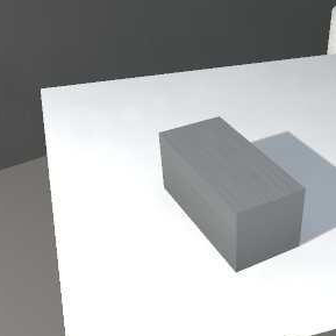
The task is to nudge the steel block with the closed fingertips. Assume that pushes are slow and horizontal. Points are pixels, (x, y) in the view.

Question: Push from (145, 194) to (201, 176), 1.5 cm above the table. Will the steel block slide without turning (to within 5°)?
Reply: No
